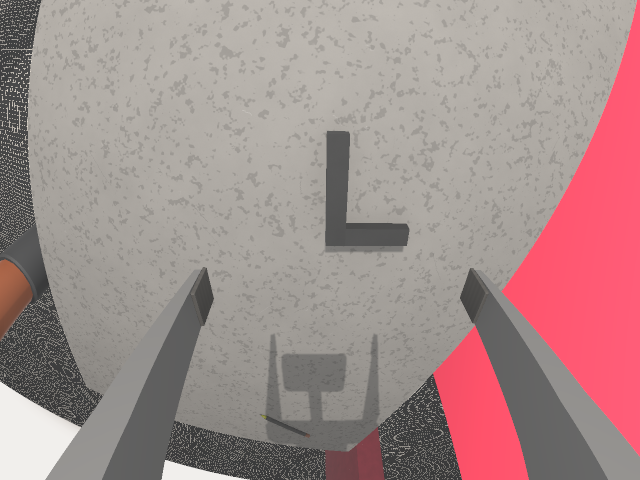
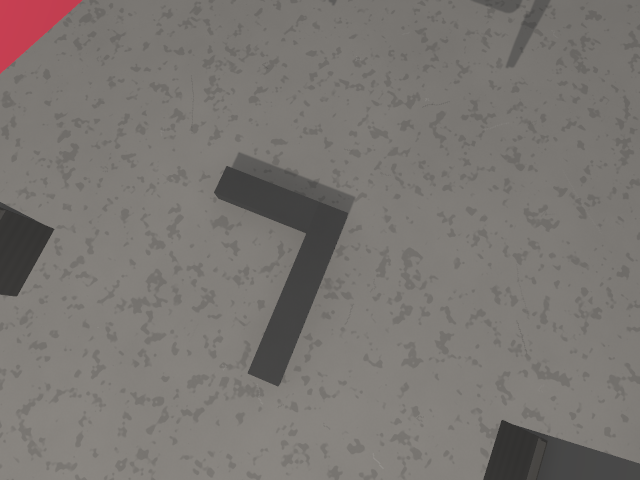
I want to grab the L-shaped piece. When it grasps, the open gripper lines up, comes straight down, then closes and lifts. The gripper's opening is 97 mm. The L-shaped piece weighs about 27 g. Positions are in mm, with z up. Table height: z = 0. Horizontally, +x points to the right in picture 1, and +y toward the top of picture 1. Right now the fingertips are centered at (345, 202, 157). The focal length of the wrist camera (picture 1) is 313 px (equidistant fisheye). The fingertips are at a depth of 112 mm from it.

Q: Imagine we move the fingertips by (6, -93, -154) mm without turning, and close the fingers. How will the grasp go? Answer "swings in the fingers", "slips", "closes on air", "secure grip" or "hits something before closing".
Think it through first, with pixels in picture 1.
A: Open fingertips: (281, 256) and (384, 256)
Their height above the table: 3 mm
Way in: clear.
Between the pads: nothing. They close 9 mm to the side of it.
Answer: closes on air

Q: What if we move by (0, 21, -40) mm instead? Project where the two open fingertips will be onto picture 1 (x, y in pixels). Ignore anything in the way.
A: (227, 188) and (441, 192)

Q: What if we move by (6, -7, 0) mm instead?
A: (229, 298) and (472, 295)

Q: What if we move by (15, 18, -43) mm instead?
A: (260, 191) and (465, 196)

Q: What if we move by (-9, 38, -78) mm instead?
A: (226, 135) and (405, 136)
